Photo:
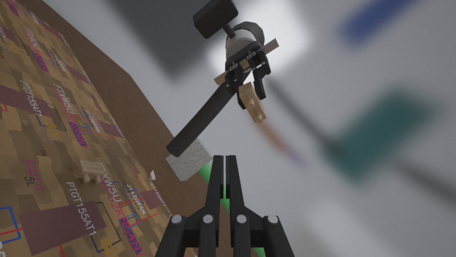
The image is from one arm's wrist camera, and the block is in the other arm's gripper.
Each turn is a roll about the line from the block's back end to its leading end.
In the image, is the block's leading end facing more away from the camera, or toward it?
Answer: toward

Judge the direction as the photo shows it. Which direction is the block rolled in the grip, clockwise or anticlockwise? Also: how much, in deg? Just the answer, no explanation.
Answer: 5° clockwise
